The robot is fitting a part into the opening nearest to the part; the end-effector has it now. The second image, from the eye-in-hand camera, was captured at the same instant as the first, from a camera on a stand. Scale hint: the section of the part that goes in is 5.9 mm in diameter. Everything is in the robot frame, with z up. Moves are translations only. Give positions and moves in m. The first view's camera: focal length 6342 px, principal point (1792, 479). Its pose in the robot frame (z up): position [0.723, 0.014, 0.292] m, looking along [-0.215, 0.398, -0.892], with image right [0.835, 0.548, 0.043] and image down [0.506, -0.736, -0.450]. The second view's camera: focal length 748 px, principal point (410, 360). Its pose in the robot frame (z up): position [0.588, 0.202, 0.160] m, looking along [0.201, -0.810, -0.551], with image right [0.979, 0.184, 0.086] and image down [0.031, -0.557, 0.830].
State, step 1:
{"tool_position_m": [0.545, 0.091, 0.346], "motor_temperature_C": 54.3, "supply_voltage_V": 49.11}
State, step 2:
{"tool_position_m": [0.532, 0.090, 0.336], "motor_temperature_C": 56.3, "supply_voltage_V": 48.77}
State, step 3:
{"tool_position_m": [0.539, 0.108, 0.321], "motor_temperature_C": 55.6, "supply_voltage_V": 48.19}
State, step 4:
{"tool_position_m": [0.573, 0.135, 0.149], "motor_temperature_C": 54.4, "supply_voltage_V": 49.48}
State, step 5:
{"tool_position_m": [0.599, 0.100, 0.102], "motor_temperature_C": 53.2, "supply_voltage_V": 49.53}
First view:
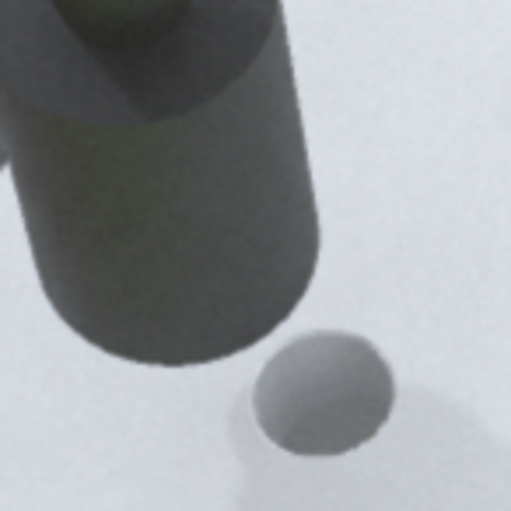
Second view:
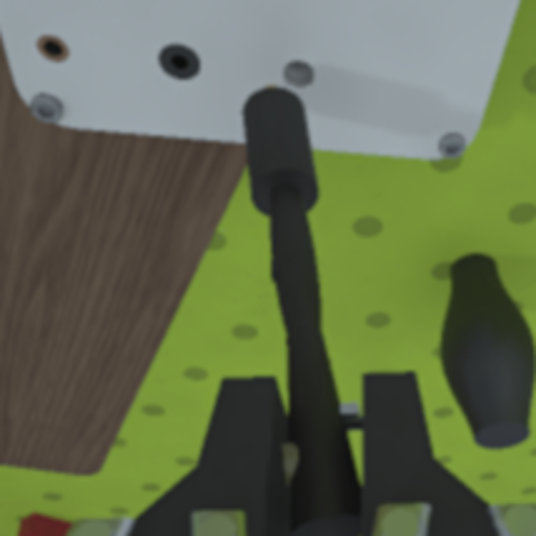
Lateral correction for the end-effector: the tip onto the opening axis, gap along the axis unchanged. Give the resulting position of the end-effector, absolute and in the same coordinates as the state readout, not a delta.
[0.605, 0.101, 0.102]
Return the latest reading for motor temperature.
53.2 C
